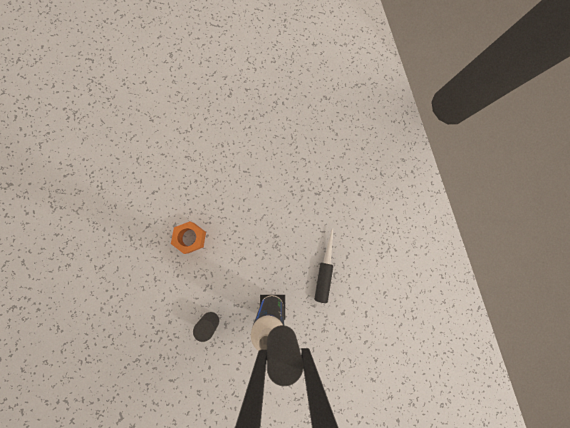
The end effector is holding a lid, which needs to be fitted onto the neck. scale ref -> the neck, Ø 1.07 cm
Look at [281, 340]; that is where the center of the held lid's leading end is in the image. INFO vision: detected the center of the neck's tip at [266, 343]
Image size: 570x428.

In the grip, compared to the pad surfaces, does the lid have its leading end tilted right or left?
Left
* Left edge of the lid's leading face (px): [266, 339]
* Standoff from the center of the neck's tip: 8.1 mm
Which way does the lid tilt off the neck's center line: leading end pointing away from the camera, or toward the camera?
Toward
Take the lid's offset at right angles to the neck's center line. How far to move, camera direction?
5.5 mm away from the camera.
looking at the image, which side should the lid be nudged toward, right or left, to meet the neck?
left
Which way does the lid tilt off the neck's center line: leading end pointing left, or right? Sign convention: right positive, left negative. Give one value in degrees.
-4
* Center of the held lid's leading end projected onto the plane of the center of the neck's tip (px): [281, 334]
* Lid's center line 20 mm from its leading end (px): [284, 361]
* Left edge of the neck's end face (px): [257, 342]
